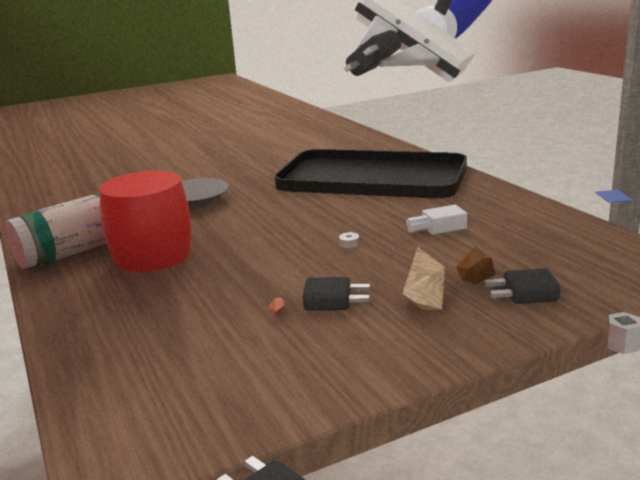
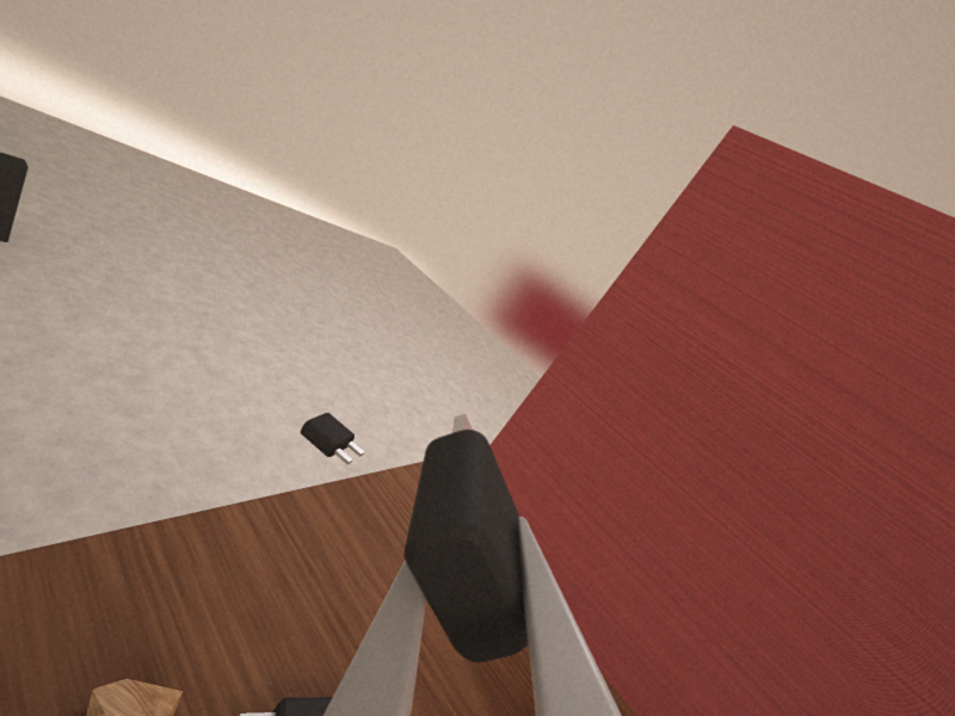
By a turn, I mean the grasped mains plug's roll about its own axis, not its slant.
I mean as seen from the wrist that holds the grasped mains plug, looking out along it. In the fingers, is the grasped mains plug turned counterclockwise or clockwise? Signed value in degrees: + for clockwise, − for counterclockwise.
-20.6
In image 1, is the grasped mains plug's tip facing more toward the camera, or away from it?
Toward
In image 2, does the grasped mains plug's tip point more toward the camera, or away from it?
Away
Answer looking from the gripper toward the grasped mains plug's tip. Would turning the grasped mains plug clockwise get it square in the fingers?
Yes
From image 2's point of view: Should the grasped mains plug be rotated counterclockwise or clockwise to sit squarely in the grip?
Clockwise
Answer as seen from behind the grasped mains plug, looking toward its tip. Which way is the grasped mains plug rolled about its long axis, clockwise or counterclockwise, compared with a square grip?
Counterclockwise
